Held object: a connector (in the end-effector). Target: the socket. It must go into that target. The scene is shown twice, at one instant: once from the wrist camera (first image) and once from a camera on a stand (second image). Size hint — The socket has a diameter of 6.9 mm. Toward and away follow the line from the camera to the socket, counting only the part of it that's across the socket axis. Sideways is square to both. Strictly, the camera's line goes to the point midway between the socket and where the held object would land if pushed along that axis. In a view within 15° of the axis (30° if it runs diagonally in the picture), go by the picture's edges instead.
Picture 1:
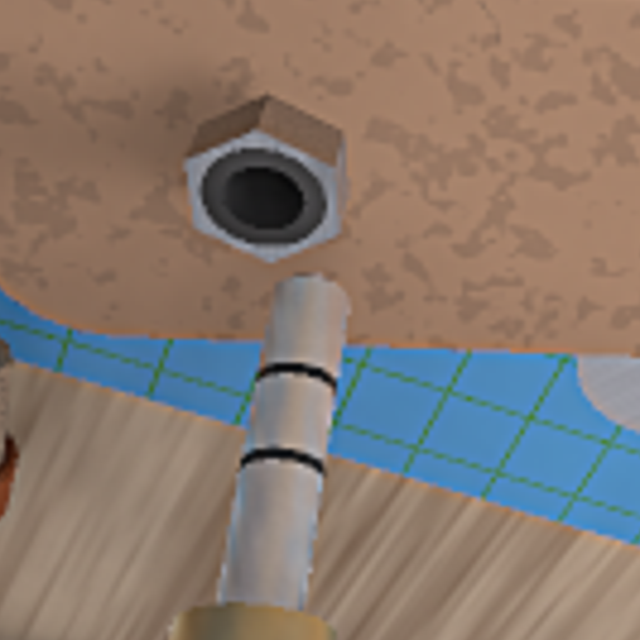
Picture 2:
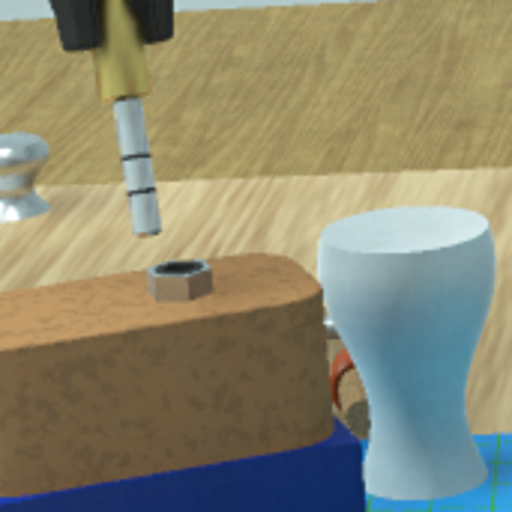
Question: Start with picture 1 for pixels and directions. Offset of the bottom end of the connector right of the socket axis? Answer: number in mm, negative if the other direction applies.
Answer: 5.8

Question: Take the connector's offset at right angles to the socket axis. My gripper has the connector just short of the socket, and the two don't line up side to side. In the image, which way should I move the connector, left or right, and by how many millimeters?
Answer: Left, 5.8 mm

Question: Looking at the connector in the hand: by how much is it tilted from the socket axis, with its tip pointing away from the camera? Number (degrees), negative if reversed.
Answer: -18

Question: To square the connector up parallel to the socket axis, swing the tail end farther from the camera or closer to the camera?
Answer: closer

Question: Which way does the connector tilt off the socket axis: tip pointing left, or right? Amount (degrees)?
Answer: left, 5°

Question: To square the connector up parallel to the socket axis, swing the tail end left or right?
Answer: left

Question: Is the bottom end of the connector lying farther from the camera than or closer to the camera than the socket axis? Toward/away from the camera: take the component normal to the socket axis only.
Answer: farther

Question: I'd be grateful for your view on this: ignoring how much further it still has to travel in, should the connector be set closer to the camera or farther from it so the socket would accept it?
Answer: closer
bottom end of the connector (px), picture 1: [312, 287]
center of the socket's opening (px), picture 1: [263, 198]
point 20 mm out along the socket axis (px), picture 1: [215, 355]
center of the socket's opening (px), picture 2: [178, 268]
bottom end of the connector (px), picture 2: [148, 236]
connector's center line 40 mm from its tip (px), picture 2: [118, 50]
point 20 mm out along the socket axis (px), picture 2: [169, 177]
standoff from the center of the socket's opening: 6.8 mm
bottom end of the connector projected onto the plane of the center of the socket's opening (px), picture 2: [151, 267]
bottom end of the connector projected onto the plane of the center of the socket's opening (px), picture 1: [324, 237]

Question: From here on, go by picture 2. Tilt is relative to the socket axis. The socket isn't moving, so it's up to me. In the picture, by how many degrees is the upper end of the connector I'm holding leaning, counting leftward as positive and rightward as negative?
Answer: 4°

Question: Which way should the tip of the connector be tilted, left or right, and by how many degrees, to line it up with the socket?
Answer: Left, 4 degrees
